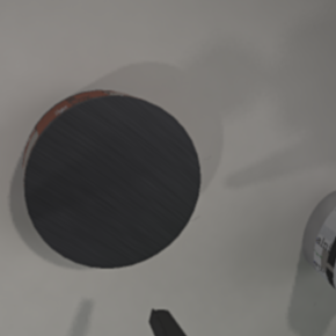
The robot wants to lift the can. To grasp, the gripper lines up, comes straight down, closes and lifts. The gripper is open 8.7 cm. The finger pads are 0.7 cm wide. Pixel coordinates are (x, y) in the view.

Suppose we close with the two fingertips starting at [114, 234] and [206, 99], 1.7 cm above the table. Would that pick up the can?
No.
